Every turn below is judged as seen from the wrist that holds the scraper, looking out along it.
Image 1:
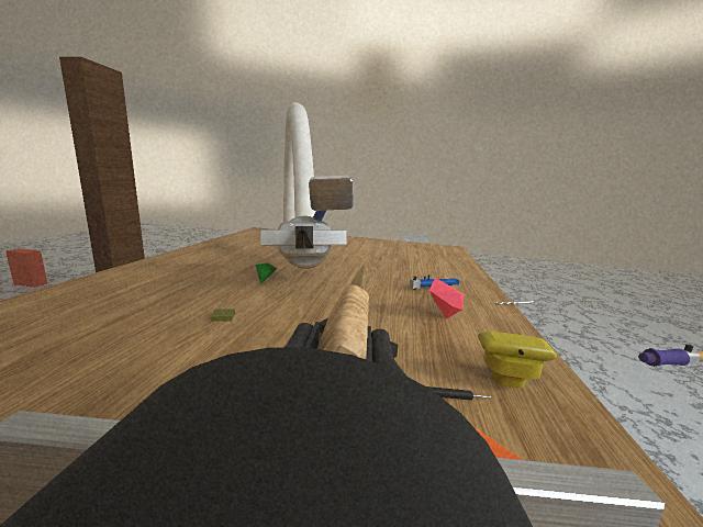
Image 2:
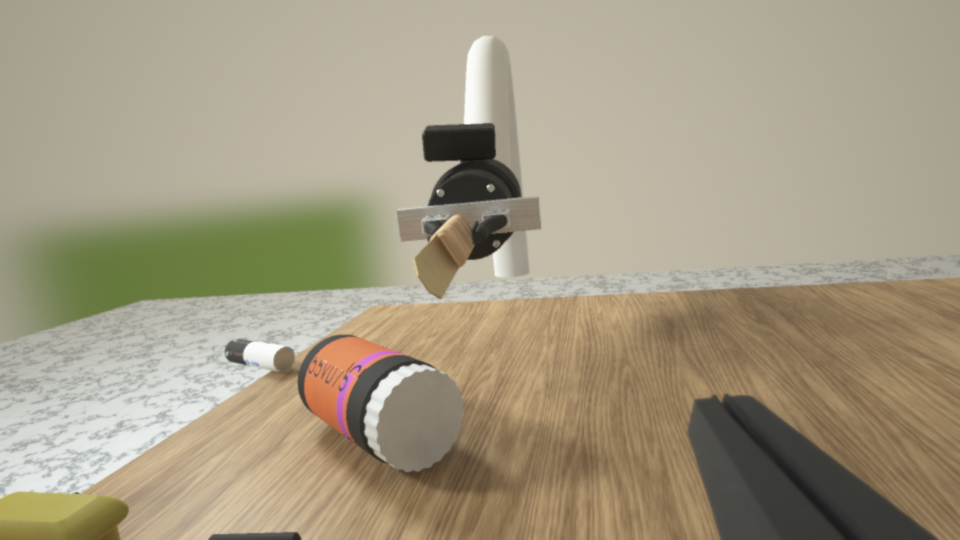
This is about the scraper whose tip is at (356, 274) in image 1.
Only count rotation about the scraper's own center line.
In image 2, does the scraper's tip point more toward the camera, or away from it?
toward
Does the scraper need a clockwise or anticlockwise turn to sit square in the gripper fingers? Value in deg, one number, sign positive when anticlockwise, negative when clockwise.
+27
